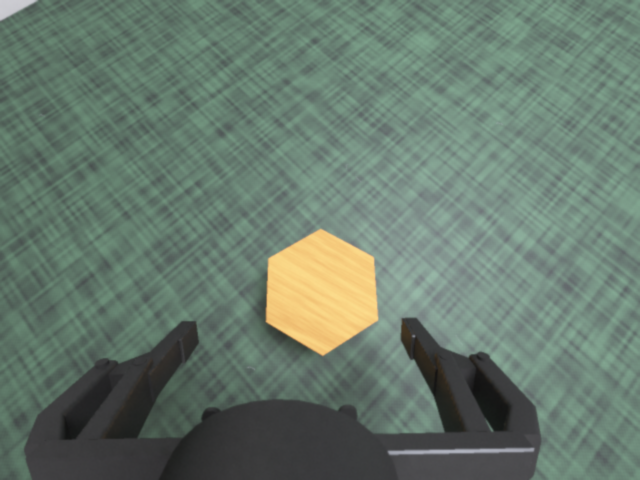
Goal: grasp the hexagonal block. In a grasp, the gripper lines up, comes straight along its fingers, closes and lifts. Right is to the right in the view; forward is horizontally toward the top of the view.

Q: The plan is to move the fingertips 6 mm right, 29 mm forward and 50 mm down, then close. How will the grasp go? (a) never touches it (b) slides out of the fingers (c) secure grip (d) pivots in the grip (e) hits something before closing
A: c

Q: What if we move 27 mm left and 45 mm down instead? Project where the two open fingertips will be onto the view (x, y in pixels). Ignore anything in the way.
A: (185, 329) and (343, 327)

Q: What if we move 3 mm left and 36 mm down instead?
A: (215, 330) and (380, 327)

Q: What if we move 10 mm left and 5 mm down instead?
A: (183, 331) and (379, 328)

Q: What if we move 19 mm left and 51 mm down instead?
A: (200, 329) and (353, 327)

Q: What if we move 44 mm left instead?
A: (114, 331) and (317, 328)

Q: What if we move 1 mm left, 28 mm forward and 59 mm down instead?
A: (232, 290) and (374, 288)

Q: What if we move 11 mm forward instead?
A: (199, 310) and (398, 307)

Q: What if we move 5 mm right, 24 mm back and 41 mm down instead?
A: (227, 368) and (393, 365)
